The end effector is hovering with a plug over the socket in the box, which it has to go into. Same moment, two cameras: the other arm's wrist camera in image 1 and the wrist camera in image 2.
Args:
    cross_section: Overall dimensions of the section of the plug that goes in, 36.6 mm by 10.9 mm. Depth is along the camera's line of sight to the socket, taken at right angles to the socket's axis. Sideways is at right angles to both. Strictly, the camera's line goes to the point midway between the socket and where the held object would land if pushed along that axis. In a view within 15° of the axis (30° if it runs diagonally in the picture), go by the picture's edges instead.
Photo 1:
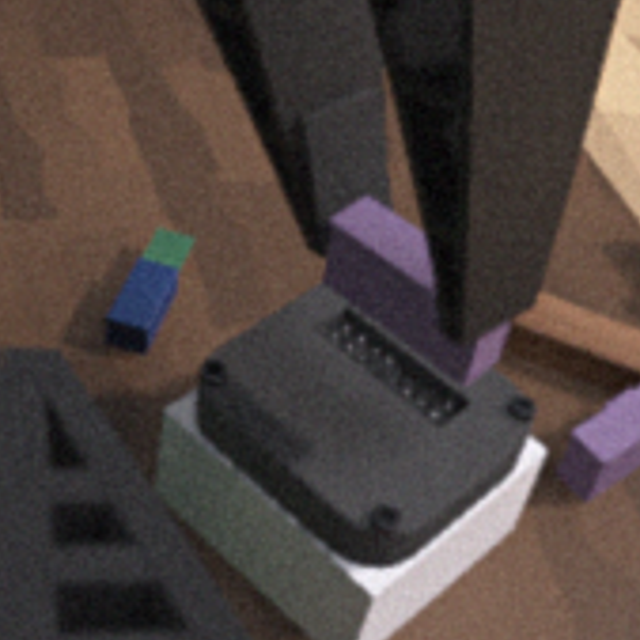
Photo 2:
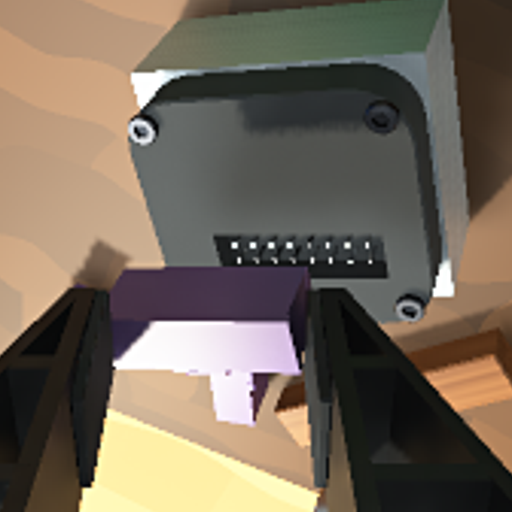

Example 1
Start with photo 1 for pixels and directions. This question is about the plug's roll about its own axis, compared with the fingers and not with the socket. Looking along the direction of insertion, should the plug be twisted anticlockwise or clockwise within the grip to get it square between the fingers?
clockwise

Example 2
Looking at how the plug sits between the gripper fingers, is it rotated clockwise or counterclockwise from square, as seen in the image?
Counterclockwise

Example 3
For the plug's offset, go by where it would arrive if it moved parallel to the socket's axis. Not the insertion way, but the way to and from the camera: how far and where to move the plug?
12.4 mm farther from the camera
